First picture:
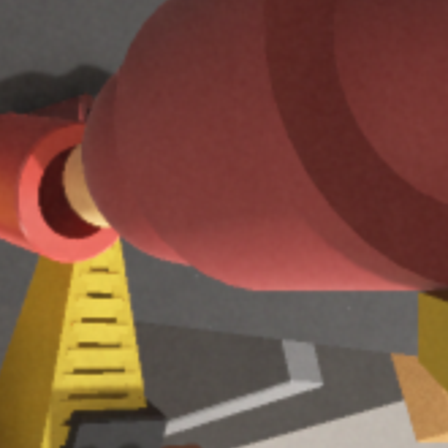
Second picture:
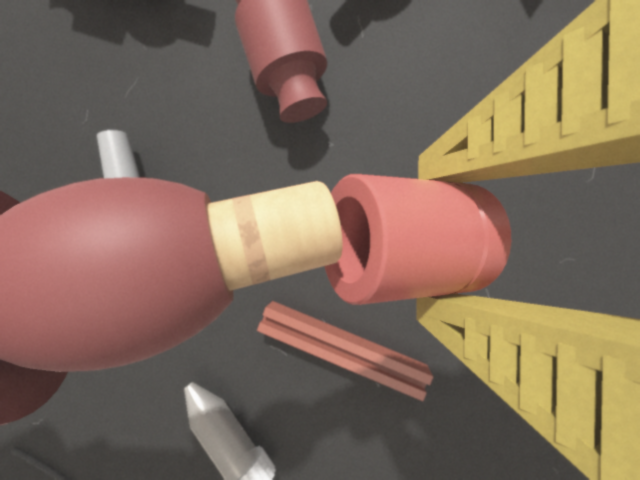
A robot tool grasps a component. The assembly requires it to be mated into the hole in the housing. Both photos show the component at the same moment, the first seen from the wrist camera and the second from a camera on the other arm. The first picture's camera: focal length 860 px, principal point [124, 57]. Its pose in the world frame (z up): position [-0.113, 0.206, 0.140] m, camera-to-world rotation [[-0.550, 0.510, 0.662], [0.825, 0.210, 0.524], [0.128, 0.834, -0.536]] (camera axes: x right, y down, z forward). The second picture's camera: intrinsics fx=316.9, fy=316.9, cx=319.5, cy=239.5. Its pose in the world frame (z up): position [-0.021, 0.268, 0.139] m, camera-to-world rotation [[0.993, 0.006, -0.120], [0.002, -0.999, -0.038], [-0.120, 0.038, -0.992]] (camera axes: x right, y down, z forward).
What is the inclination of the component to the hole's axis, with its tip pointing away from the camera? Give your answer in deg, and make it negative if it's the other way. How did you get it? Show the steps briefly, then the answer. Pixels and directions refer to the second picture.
If it were straight, the component would be seen about 64° from end-on
It's seen about 76° from end-on
Its tail end leans 76 - 64 = 12° further from the camera, so its tip points nearer to the camera
So: -12
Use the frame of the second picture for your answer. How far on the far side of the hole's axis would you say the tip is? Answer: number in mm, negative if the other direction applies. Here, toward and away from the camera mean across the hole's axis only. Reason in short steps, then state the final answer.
The second picture: tip at [328, 221], hole at [346, 239]
The first picture: tip at [106, 180], hole at [80, 192]
Let g be the gap along the axis, d the offset away from the second picture's camera, and s the offset downward in the second picture
s ≈ -2.7 mm
In the second picture it looks 2.7 mm out along the axis: 0.87 g + 0.49 d + 0.02 s = 2.7
In the first picture it looks -2.4 mm across the axis (down is positive): -1.0 d + 0.1 s = -2.4
Solving: g = 2.0 mm, d = 2.1 mm
So: +2.1
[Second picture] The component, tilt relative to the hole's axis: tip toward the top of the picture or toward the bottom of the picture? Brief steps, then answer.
Tip at [328, 221]
30 mm back along its center line: [115, 271]
If it were straight, that would be at [90, 219]
The difference has a component of 54.8 px toward the bottom of the picture
At about 8.1 px/mm, that's 54.8 / 8.1 = 6.8 mm
Its tail end leans asin(6.8 / 30) = 13° that way, so its tip points toward the top of the picture
So: Up
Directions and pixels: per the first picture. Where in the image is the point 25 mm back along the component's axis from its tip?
[183, 153]
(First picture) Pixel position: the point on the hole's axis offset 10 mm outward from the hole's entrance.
[119, 202]
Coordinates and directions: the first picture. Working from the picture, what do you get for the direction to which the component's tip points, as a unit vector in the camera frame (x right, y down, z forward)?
[-0.36, 0.25, 0.90]
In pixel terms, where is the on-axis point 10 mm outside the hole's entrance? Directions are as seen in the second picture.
[282, 240]
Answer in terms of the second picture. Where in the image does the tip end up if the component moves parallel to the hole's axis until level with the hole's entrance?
[339, 221]
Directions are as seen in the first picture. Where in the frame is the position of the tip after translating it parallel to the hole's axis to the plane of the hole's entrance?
[99, 178]
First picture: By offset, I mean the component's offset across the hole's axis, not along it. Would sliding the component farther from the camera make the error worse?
Yes
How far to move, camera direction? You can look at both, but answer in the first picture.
2.5 mm toward the camera.
